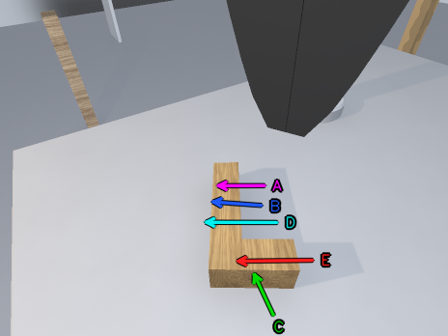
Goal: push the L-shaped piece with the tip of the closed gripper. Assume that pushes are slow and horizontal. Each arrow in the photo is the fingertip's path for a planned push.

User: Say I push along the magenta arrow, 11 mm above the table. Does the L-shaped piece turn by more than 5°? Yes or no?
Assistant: Yes
